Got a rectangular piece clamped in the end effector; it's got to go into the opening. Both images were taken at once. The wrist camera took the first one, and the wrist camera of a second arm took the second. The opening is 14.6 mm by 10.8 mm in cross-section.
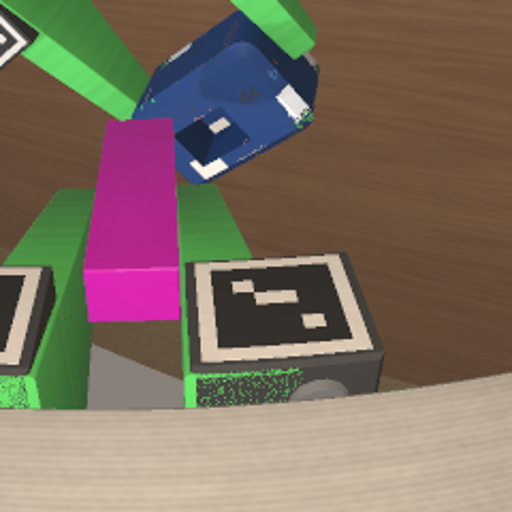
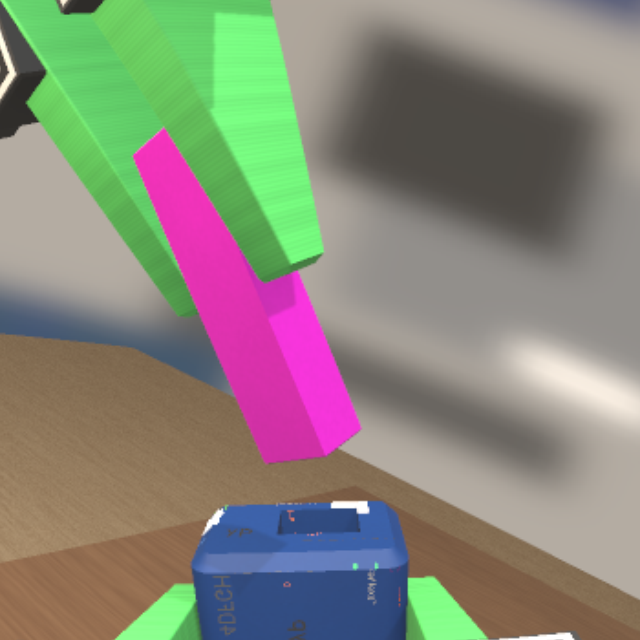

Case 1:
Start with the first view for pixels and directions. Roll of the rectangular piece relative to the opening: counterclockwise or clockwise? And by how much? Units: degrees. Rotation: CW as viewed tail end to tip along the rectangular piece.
39 degrees clockwise

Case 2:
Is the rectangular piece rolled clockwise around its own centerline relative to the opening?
yes

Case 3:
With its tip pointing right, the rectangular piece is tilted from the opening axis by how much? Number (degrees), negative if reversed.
-11

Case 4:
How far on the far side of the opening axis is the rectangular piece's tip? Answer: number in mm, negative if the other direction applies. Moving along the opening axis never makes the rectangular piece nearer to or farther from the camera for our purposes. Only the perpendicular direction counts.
-7.7

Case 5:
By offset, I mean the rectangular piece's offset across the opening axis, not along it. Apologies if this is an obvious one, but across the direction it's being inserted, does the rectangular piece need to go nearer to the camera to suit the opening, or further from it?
further

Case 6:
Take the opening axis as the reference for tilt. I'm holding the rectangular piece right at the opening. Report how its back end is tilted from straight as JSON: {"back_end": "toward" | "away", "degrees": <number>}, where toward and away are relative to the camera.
{"back_end": "toward", "degrees": 17}

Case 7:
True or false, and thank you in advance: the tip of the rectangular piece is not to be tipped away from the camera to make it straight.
True
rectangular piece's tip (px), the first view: [141, 139]
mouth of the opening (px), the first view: [211, 137]
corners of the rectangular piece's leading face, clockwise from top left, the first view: [107, 120], [172, 117], [174, 158], [110, 161]
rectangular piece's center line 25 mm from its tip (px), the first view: [137, 202]
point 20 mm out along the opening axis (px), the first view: [191, 195]
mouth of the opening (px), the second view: [318, 520]
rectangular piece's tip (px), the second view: [313, 447]
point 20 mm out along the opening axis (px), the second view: [314, 414]
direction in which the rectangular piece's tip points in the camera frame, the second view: [0.38, 0.89, 0.27]
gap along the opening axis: 19.0 mm
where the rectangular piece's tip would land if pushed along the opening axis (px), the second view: [318, 560]
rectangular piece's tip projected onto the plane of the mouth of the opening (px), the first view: [165, 88]
